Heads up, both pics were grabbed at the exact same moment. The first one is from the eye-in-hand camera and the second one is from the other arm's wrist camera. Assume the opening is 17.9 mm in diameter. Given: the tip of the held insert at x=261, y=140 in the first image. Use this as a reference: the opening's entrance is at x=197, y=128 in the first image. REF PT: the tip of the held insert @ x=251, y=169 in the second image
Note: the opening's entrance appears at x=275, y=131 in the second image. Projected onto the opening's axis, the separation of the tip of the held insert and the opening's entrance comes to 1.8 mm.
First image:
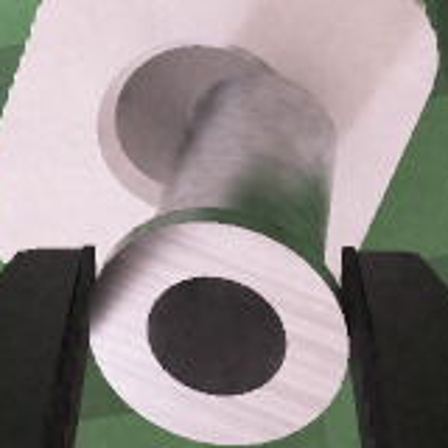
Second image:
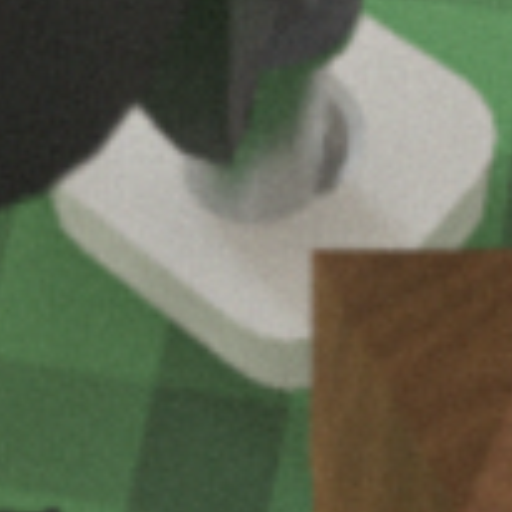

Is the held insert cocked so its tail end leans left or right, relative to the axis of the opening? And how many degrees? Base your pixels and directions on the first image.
9° left
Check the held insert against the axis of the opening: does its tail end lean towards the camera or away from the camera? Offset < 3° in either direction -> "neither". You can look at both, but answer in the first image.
neither
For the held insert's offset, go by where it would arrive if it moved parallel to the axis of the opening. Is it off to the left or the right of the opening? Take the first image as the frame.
right
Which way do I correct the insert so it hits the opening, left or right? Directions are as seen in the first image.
left
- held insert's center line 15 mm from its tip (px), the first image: x=241, y=229
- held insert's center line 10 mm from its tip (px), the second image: x=253, y=113
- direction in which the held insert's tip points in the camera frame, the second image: [-0.03, 0.74, 0.67]
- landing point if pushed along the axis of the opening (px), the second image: x=252, y=177
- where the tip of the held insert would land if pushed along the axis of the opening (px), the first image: x=260, y=131
